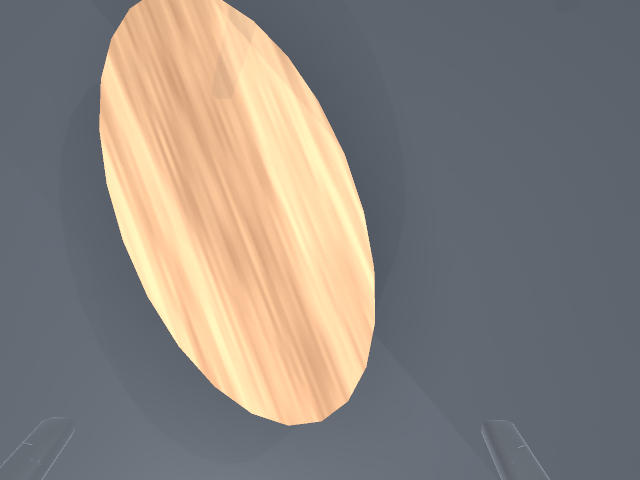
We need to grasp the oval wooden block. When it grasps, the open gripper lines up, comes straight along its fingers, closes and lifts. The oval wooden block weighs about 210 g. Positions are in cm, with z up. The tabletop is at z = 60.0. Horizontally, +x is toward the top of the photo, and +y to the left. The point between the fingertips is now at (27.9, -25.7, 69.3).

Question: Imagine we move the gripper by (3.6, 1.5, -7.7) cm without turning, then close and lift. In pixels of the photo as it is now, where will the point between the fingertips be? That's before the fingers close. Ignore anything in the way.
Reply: (258, 274)

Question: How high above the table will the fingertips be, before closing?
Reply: 1.6 cm

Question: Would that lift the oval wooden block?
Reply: Yes

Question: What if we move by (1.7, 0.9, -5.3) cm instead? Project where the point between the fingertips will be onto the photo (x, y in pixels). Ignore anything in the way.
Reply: (265, 328)

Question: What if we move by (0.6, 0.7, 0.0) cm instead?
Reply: (245, 396)

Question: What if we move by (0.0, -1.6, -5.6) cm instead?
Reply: (341, 378)
